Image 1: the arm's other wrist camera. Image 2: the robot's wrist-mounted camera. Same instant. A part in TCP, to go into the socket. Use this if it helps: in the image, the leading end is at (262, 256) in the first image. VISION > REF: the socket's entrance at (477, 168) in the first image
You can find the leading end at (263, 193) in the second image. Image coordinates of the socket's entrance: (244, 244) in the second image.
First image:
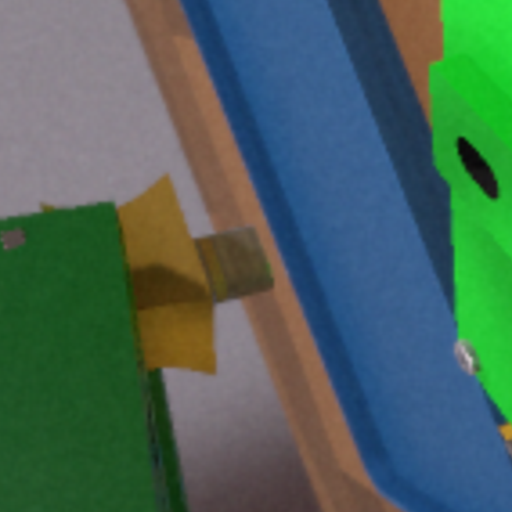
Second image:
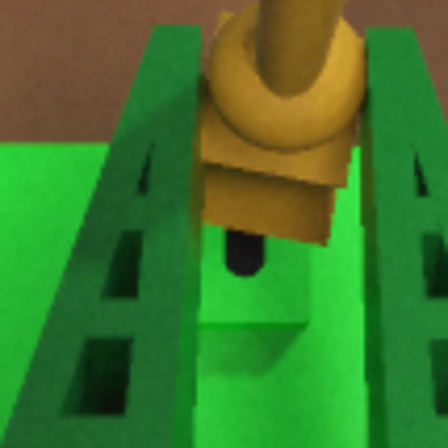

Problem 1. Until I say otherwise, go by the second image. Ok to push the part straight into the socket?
Not yet. Swing the part's tail end 6° to the left and 5° toward the viewer, pivoting on its leading end. Turn it 9° anticlockwise, as seen from its tail end. Move the part 2.4 mm to the left and 2.9 mm away from the viewer. Then push it straight in.

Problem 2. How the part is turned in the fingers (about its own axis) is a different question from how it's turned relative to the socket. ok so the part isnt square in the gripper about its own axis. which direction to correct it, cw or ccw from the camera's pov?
ccw

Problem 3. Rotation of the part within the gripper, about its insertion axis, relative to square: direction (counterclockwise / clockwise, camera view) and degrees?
clockwise, 9°
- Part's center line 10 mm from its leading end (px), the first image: (171, 279)
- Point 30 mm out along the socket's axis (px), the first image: (227, 267)
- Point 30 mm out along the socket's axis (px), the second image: (239, 158)
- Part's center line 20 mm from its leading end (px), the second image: (280, 106)
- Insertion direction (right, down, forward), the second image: [-0.02, 0.37, 0.93]
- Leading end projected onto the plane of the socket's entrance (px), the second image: (265, 265)
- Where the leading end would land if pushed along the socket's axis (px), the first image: (490, 166)

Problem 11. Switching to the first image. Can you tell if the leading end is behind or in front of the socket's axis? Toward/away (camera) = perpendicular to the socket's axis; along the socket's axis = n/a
In front

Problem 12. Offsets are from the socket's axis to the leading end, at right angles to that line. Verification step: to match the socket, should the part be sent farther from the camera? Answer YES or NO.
YES
